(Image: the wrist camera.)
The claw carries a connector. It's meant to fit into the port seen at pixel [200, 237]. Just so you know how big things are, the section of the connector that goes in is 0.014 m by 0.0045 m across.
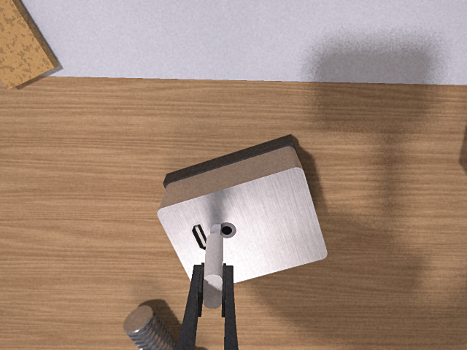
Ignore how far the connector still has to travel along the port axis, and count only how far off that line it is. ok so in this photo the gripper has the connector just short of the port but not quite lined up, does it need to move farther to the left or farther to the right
farther to the left
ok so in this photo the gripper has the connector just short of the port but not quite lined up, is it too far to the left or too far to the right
too far to the right
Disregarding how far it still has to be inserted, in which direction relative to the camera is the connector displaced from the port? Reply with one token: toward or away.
toward
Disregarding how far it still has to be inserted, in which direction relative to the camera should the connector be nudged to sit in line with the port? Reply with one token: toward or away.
away
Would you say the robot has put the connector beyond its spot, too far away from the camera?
No
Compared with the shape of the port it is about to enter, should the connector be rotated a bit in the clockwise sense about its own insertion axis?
No
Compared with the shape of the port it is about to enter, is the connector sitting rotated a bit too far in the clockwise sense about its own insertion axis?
Yes
